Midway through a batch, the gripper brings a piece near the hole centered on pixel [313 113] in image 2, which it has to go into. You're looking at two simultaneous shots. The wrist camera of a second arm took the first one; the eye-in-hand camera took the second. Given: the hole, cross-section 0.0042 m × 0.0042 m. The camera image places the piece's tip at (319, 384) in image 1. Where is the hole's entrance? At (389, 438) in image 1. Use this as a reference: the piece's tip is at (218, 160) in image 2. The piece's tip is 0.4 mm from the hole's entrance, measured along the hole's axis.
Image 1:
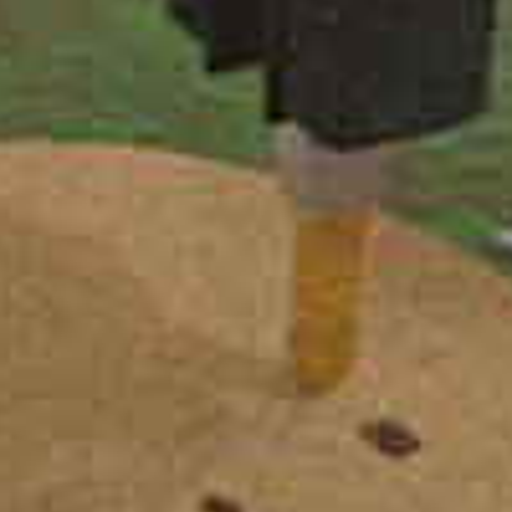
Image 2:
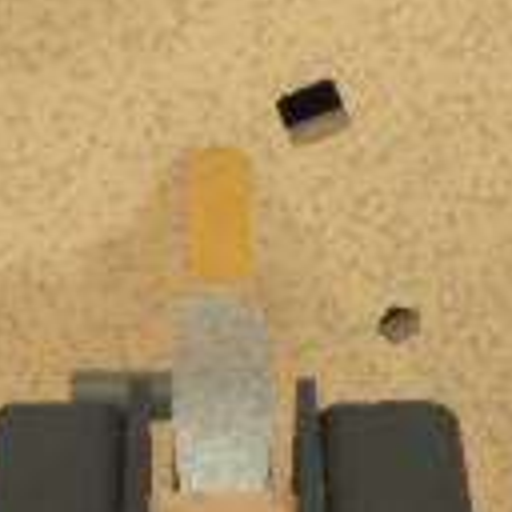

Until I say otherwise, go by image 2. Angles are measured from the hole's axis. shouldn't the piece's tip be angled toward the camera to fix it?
no
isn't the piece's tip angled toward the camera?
yes
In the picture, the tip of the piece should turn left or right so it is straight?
left
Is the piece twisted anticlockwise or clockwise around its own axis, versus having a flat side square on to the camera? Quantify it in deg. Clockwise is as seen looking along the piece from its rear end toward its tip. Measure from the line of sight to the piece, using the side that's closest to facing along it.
1° clockwise
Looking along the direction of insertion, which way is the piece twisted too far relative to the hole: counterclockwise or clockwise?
clockwise
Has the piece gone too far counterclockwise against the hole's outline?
No
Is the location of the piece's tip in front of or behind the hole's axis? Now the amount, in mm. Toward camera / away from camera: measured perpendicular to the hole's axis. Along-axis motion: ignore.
0.6 mm behind
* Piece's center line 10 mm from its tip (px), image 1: (327, 265)
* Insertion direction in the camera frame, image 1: [-0.20, 0.83, 0.52]
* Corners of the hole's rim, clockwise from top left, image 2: (272, 99), (332, 75), (352, 127), (293, 151)
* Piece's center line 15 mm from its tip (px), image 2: (220, 318)
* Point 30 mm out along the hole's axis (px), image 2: (430, 377)
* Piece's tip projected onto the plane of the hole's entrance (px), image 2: (217, 157)
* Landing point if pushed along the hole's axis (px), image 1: (317, 389)
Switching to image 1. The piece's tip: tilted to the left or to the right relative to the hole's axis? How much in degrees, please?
13° right
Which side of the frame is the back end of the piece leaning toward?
Left
